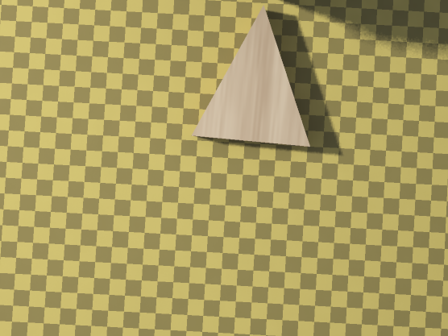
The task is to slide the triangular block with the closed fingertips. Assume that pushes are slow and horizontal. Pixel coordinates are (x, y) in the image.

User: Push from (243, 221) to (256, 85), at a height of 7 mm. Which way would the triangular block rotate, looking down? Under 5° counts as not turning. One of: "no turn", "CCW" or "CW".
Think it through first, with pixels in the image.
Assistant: In the image, it goes mostly up.
The center of mass is at (255, 96).
The push's line passes through the center of mass.
Pushing up, through the center of mass, slides it with almost no turn.
Answer: no turn
